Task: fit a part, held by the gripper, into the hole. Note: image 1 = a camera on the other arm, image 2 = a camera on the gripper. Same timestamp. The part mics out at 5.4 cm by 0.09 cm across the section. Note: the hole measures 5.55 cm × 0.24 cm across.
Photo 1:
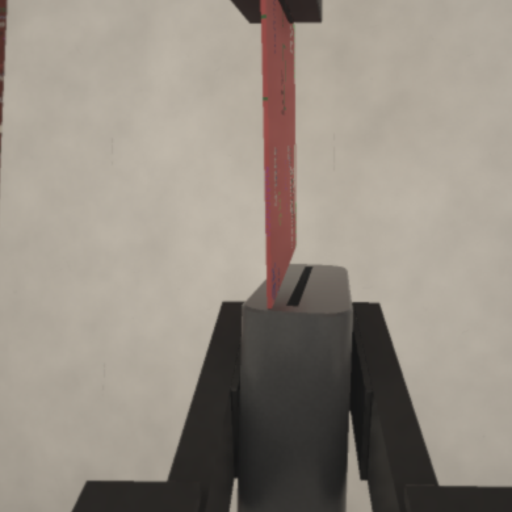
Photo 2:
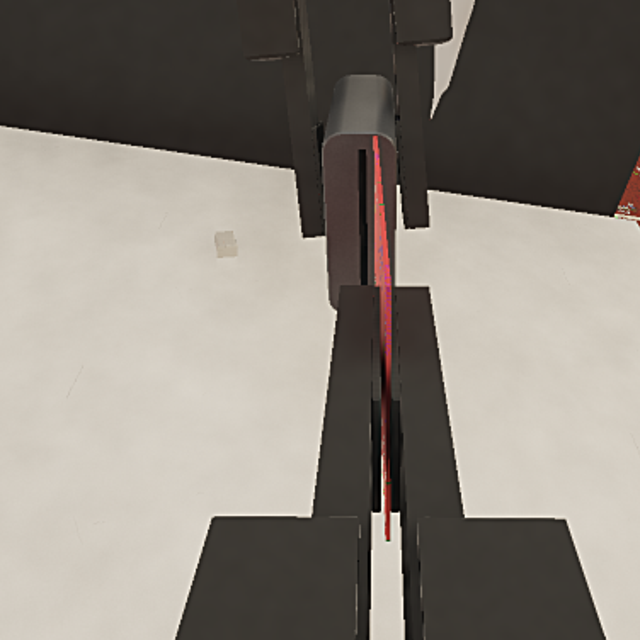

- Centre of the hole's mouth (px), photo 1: (302, 281)
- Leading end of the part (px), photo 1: (285, 270)
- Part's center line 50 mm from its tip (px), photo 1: (282, 57)
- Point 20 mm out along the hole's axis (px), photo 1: (304, 203)
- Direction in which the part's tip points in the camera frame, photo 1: [0.01, 0.99, 0.15]
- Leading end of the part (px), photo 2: (376, 222)
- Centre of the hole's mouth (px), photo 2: (363, 231)
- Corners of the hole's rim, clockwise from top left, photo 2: (357, 149), (366, 149), (368, 302), (360, 302)
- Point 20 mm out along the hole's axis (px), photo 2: (361, 268)
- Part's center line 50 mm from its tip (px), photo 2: (381, 311)
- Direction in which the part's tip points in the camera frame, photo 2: [-0.02, -0.34, 0.94]
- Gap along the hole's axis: 3.5 mm
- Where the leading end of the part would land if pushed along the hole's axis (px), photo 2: (376, 216)
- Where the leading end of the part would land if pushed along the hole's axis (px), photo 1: (284, 284)

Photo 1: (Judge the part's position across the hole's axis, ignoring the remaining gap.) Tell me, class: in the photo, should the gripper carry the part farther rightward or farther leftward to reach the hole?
It should carry it farther rightward.

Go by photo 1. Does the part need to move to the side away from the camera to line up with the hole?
Yes

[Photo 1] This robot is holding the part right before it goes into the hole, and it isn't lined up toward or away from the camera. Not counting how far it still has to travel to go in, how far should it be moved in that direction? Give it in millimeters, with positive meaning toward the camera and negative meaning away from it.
-4.8 mm

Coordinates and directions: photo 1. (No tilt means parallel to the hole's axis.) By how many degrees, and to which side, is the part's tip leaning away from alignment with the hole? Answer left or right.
2 degrees, right

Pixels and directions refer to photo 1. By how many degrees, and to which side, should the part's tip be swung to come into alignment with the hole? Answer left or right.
2 degrees, left

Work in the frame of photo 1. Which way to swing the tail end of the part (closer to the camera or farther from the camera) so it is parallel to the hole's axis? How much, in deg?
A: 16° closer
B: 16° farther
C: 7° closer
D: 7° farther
D

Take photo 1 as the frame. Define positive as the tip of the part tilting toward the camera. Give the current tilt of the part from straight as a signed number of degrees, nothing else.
-7

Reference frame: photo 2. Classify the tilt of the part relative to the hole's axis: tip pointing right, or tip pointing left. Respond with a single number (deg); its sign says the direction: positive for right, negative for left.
-1

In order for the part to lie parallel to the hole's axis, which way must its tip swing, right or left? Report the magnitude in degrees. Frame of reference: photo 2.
Right, 1°

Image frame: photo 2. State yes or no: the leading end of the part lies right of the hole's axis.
Yes

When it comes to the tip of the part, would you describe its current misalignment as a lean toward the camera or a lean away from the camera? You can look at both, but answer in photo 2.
Away
